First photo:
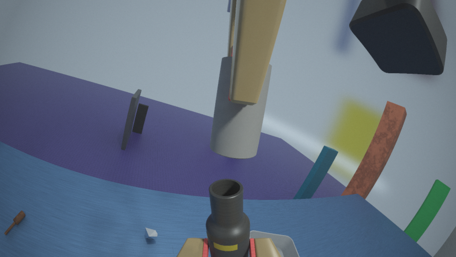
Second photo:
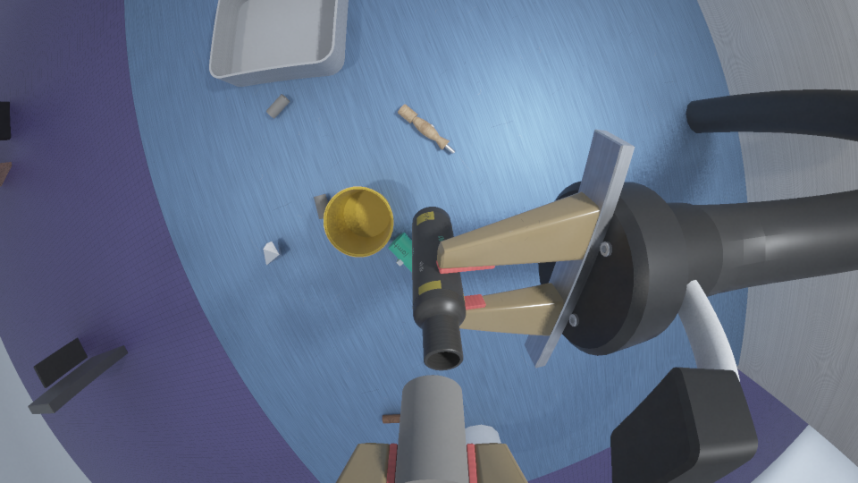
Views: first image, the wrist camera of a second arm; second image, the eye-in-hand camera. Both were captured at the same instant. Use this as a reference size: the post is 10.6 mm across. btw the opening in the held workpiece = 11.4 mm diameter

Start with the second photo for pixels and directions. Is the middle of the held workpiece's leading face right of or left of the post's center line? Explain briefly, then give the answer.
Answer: Leading end at [432, 393], post at [443, 360]
Gap along the axis ≈ 10.9 mm
Pushed straight on, it lands at [430, 355]
Its miss has a component of 13.2 px left
Scale that way ≈ 3.87 px/mm
Offset = 13.2 / 3.87 = 3.4 mm
Answer: left
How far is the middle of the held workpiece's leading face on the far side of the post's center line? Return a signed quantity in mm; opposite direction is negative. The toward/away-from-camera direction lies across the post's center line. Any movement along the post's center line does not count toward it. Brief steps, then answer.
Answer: The second photo: leading end at [432, 393], post at [443, 360]
The first photo: leading end at [233, 149], post at [226, 187]
Let g be the gap along the axis, d the offset away from the second photo's camera, and s the offset to the right in the second photo
s ≈ -3.4 mm
In the second photo it looks 7.6 mm out along the axis: 0.84 g + 0.54 d + 0.01 s = 7.6
In the first photo it looks 2.6 mm across the axis (right is positive): -1.0 d + 0.07 s = 2.6
Solving: g = 10.9 mm, d = -2.8 mm
Answer: -2.8
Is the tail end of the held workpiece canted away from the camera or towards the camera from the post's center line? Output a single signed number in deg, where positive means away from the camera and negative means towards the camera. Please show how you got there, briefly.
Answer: If it were straight, the held workpiece would be seen about 63° from end-on
It's seen about 52° from end-on
Its tail end leans 63 - 52 = 11° towards the camera, so its leading end points away from the camera
Answer: -11
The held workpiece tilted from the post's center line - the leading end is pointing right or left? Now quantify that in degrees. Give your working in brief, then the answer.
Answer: Leading end at [432, 393]
20 mm back along its center line: [431, 468]
If it were straight, that would be at [436, 473]
The difference has a component of 4.0 px left
At about 4.98 px/mm, that's 4.0 / 4.98 = 0.8 mm
Its tail end leans asin(0.8 / 20) = 2° that way, so its leading end points right
Answer: right, 2 deg
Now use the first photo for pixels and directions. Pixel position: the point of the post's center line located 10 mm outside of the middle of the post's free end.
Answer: [224, 158]
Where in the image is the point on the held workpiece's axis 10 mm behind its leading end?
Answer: [238, 116]
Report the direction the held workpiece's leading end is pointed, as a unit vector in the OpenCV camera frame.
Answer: [-0.15, 0.97, 0.22]
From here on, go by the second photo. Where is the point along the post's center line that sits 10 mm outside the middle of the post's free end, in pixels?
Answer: [446, 394]
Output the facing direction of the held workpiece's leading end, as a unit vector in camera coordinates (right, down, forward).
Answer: [0.01, -0.44, 0.90]
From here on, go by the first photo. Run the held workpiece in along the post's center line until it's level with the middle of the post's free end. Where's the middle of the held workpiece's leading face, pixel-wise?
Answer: [233, 180]
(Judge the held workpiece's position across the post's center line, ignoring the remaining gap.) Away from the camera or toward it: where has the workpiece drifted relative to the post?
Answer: Away from it
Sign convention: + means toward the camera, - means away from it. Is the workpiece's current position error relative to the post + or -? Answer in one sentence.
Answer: The error is -.
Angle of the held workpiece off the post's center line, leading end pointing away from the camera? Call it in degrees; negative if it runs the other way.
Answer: -3
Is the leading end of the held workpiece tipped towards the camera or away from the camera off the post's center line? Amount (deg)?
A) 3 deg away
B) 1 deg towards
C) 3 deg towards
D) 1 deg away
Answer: C
